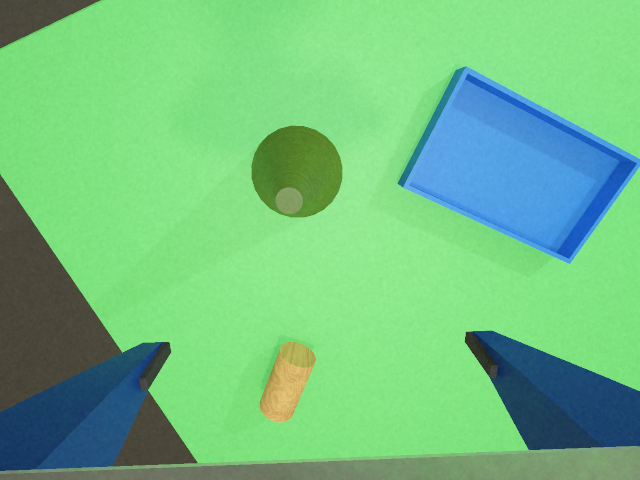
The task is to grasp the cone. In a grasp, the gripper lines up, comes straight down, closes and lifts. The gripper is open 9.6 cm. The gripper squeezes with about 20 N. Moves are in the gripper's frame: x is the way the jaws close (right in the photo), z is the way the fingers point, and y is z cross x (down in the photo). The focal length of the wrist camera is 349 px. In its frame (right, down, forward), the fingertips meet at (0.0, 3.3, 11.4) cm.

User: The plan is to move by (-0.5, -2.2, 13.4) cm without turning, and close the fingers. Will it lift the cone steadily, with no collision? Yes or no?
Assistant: Yes

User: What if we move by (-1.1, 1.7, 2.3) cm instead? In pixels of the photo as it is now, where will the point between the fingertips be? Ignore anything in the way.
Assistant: (290, 344)

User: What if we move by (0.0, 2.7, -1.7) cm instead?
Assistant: (322, 450)

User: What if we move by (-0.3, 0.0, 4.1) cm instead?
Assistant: (310, 286)

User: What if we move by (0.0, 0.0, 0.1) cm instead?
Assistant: (318, 339)

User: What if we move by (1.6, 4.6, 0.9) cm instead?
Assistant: (361, 426)

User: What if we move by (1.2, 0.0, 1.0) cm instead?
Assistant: (351, 322)

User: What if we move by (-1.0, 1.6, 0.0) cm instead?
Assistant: (291, 381)
